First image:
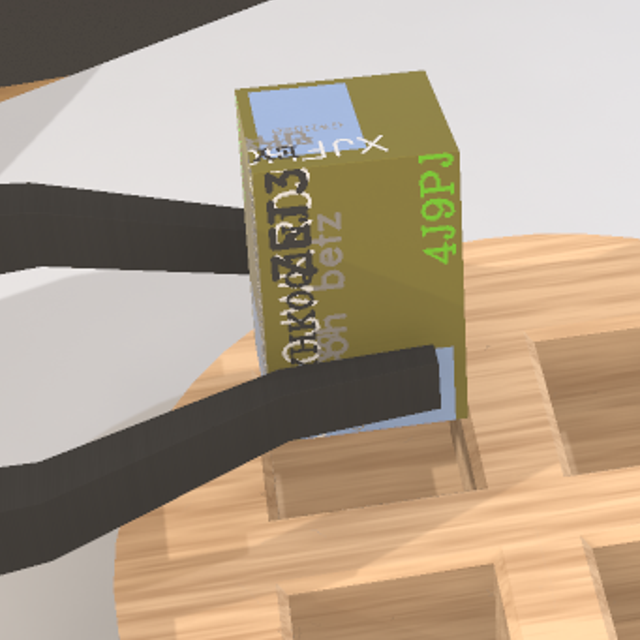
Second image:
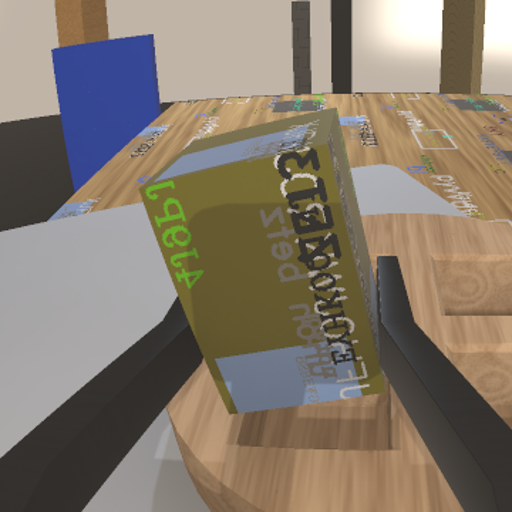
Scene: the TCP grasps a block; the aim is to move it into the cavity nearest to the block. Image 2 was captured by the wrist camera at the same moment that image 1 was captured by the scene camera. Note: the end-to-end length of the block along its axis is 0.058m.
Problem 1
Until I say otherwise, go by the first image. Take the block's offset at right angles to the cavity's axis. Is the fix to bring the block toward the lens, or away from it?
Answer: Toward the lens, 1.4 mm.
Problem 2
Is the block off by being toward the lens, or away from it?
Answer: Away from the lens, 1.4 mm.
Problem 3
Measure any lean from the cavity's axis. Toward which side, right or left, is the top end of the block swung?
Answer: right
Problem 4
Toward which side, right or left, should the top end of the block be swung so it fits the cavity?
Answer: left
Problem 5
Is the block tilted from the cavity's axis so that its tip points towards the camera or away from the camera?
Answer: Towards
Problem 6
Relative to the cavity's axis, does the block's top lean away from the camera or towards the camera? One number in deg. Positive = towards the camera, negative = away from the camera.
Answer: -11.7
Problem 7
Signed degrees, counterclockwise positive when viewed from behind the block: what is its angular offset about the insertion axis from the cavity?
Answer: +1.6
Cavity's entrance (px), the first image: [365, 426]
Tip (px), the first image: [357, 378]
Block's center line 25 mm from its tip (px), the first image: [351, 271]
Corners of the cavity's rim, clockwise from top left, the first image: [261, 373], [445, 347], [476, 482], [277, 512]
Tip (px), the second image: [311, 356]
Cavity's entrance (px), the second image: [319, 390]
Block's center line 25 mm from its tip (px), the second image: [285, 274]
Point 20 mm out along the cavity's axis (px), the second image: [315, 332]
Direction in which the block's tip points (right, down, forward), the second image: [0.19, 0.87, 0.45]
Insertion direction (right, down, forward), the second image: [-0.01, 0.87, 0.49]
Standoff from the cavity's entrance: 1.23 cm
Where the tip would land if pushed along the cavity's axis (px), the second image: [313, 391]
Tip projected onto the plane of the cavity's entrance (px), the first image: [361, 422]
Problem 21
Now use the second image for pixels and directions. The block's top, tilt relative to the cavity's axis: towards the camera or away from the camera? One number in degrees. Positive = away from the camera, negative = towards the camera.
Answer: 4.0
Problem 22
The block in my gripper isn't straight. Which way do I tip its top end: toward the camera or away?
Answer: Toward the camera.
